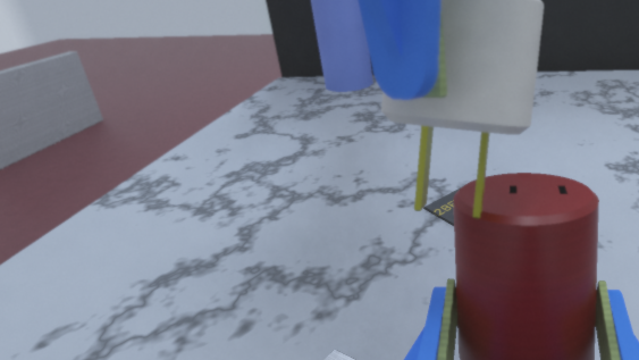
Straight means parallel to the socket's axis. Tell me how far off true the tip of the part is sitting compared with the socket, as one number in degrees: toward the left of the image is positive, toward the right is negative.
6.7°
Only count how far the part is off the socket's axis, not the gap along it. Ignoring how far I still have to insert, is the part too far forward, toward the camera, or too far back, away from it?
It's too far forward.
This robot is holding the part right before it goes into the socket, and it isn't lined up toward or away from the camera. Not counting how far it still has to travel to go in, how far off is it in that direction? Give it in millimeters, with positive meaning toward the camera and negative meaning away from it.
+17.6 mm
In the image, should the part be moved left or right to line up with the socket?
Right
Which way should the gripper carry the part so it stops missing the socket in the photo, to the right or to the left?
It should carry it to the right.
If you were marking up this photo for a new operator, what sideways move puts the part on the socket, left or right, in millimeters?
Right, 21.2 mm
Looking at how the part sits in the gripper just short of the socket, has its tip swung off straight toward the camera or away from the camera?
Its tip has swung 5.7° toward the camera.
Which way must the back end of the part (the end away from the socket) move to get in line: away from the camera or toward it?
Toward it
